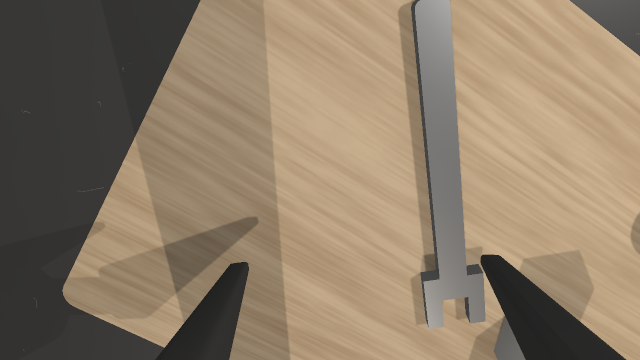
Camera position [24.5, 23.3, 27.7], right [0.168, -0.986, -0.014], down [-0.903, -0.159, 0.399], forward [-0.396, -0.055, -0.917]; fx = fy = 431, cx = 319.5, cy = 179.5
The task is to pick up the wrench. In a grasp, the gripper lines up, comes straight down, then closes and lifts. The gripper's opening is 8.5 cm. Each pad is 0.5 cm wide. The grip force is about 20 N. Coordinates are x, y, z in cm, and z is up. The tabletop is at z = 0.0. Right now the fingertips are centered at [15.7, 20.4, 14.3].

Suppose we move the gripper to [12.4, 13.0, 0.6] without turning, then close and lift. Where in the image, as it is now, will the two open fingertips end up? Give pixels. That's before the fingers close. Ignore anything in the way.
[380, 206] and [503, 202]

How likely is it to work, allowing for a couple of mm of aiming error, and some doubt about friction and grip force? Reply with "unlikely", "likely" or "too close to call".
likely

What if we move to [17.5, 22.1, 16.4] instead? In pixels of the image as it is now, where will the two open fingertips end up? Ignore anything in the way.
[186, 249] and [464, 240]

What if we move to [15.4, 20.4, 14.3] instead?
[248, 271] and [477, 264]
